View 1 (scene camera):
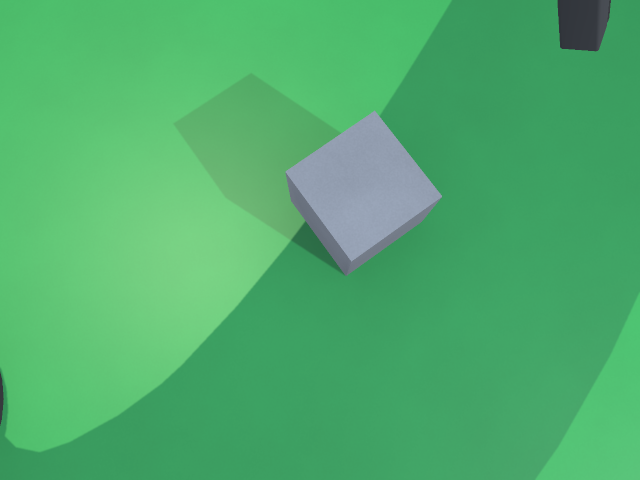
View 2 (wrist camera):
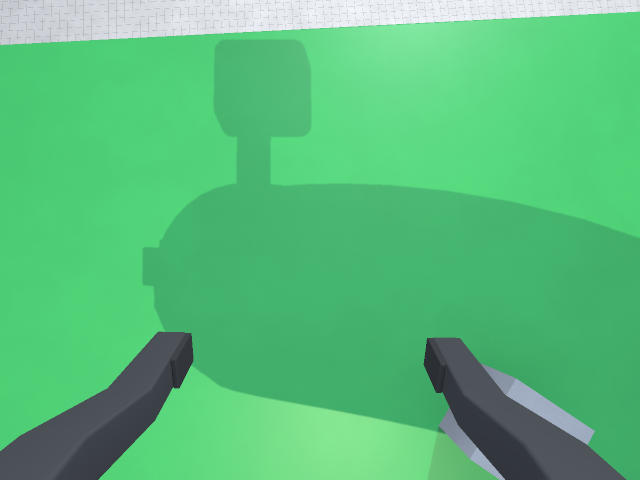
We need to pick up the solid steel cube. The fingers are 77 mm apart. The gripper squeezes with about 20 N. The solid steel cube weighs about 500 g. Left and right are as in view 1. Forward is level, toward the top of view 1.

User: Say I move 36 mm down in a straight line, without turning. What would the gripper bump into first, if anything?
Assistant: Nothing
